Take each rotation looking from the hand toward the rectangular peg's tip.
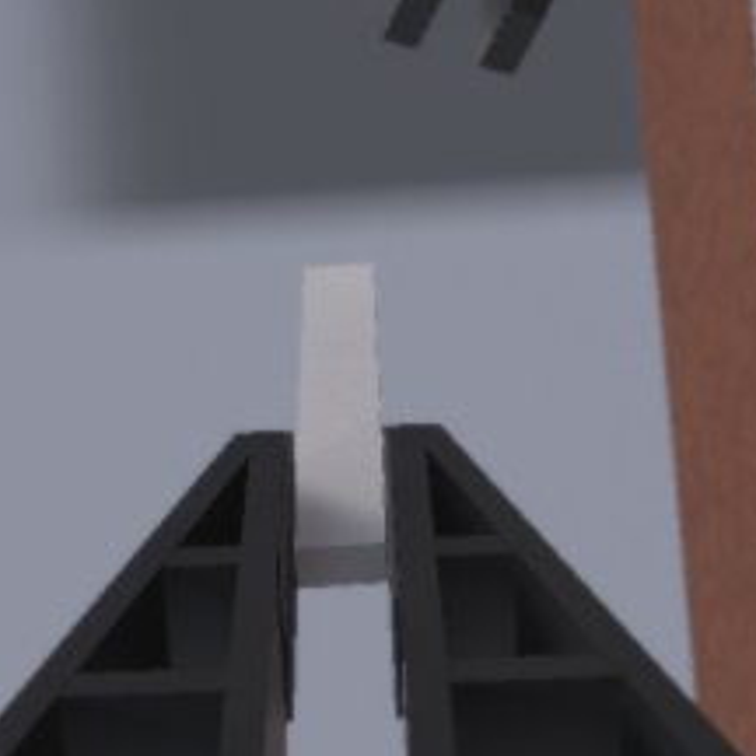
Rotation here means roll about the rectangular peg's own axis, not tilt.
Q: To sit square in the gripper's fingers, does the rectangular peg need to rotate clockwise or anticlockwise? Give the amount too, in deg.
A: clockwise, 2 degrees

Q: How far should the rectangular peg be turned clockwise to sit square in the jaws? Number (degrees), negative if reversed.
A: +2
